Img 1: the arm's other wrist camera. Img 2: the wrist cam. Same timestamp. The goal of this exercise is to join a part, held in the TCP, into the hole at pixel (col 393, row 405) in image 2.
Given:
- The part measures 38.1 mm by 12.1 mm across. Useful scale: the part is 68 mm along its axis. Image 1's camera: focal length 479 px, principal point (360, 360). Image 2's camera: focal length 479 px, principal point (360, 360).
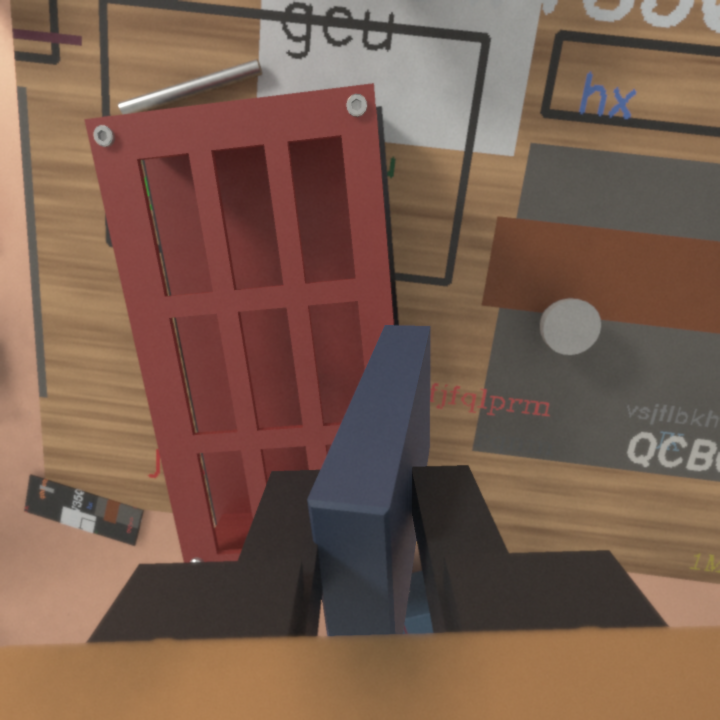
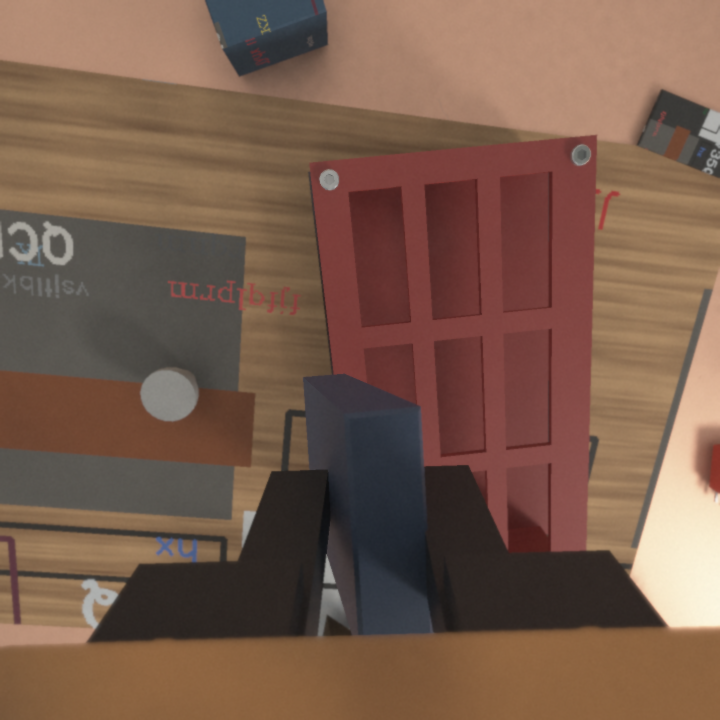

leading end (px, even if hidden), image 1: (408, 387)
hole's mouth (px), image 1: (339, 365)
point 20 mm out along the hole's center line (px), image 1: (333, 384)
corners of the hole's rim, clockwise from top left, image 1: (307, 305), (357, 300), (369, 422), (323, 426)
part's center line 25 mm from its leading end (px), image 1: (395, 438)
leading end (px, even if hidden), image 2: (327, 440)
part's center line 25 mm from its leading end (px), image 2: (342, 462)
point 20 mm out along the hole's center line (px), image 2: (400, 428)
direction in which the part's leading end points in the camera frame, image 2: [-0.21, -0.05, 0.98]
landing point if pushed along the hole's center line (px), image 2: (329, 410)
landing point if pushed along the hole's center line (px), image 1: (405, 363)
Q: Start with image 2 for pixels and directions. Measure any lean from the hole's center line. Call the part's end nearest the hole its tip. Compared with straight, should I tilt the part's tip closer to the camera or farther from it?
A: Closer to the camera.
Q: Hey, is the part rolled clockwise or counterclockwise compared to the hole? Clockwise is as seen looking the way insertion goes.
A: clockwise
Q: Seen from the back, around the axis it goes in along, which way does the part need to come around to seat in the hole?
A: Counterclockwise
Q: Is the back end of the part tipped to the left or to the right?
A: right
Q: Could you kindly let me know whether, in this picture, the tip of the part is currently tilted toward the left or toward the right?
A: The tip is tilted toward the left.
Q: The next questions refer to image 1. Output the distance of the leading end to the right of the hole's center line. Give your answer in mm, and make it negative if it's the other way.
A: +21.8
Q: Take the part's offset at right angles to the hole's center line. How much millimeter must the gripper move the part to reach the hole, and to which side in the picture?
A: 21.8 mm to the left
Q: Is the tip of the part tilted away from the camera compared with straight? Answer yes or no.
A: no
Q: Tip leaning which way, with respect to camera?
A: Toward the camera.
